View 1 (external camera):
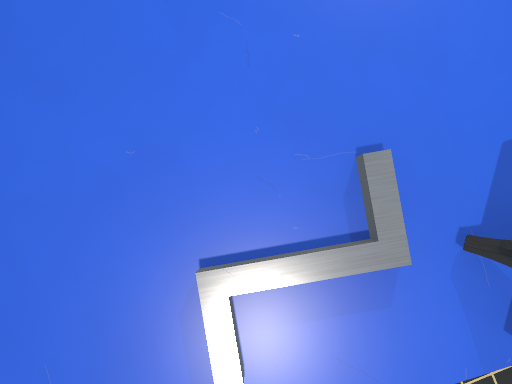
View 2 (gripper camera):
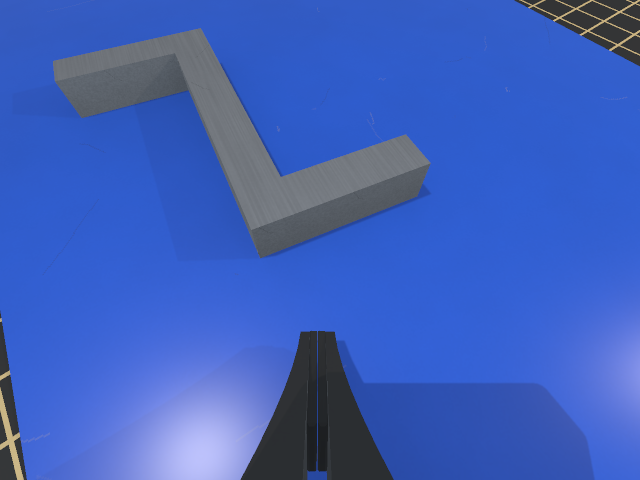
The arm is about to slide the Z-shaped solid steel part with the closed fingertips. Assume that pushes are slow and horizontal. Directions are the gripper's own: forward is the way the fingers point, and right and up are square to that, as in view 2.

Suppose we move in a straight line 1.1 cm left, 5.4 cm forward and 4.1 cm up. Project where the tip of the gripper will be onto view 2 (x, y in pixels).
[289, 165]

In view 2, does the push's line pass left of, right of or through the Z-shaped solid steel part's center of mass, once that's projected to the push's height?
Right of it

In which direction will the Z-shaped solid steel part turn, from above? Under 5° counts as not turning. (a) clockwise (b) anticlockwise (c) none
b

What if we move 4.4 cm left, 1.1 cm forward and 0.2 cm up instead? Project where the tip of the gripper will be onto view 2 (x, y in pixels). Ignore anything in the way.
[168, 319]
